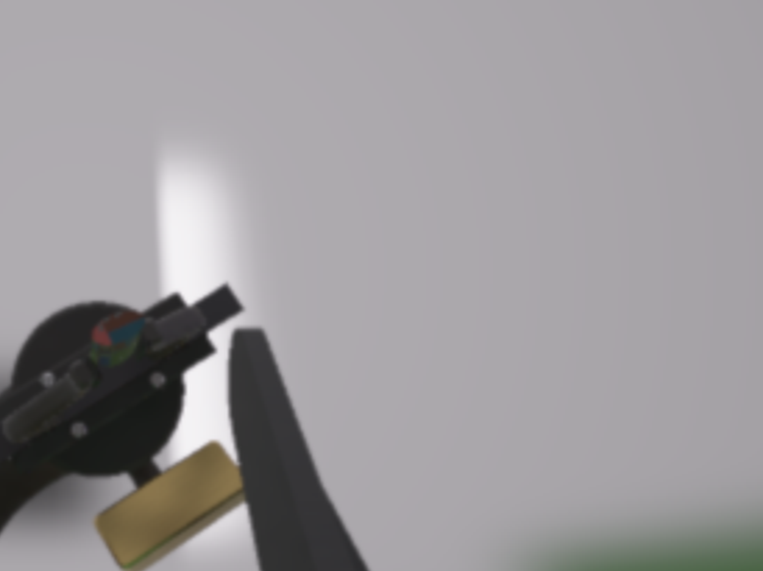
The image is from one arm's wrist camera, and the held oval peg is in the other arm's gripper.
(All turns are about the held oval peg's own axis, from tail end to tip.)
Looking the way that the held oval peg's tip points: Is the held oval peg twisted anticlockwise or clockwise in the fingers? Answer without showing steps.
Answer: anticlockwise
